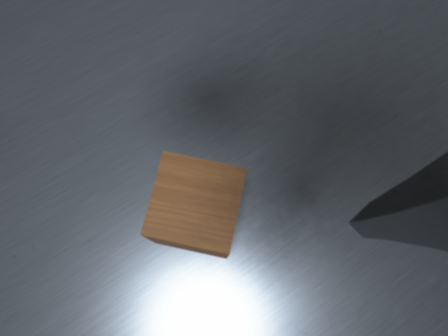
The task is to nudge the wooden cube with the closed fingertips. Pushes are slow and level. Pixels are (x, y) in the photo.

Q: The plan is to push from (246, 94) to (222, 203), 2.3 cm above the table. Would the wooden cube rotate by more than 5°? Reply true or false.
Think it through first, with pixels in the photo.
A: In the photo, it goes mostly down.
The center of mass is at (197, 209).
The push's line passes right of the center of mass.
Pushing down, right of the center of mass, turns it clockwise.
Answer: true
